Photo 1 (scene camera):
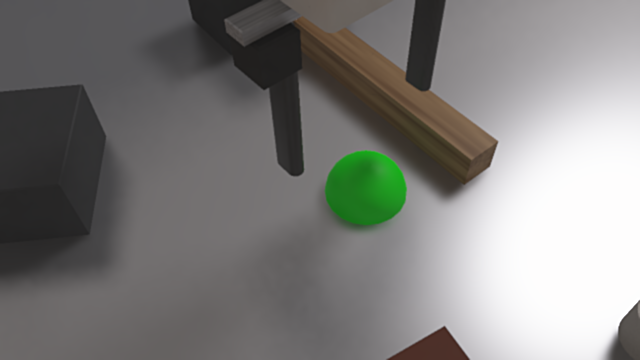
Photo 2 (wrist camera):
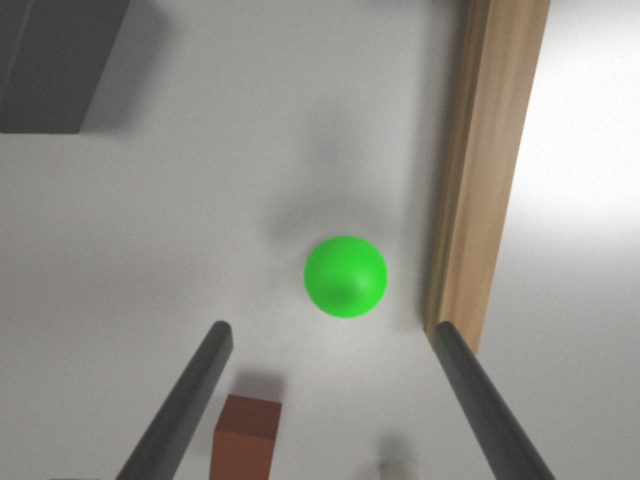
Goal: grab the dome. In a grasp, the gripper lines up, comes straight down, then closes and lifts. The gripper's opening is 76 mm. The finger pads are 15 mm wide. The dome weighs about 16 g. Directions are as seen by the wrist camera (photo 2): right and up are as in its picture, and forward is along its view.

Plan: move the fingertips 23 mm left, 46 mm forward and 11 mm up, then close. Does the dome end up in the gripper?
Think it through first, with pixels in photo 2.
Open fingertips: (213, 288) and (358, 288)
Their height above the table: 13 mm
Way in: a finger hits the dome at (362, 295).
Answer: No.

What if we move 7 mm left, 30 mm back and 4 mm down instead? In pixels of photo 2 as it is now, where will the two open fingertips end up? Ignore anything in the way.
(183, 378) and (445, 381)

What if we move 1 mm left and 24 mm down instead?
(231, 399) and (431, 401)

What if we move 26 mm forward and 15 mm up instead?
(248, 287) and (413, 287)

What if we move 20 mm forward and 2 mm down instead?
(245, 326) and (416, 327)

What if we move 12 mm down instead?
(233, 368) and (433, 369)

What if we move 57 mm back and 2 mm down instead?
(161, 426) and (531, 432)
